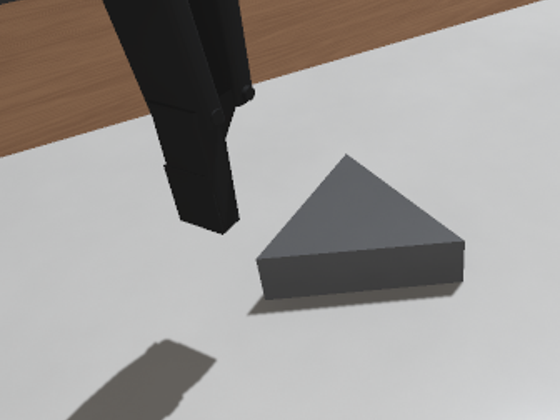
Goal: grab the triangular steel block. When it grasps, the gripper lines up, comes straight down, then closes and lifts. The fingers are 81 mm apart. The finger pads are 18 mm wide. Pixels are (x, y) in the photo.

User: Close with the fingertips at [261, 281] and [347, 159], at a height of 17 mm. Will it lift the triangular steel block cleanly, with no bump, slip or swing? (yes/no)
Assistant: yes
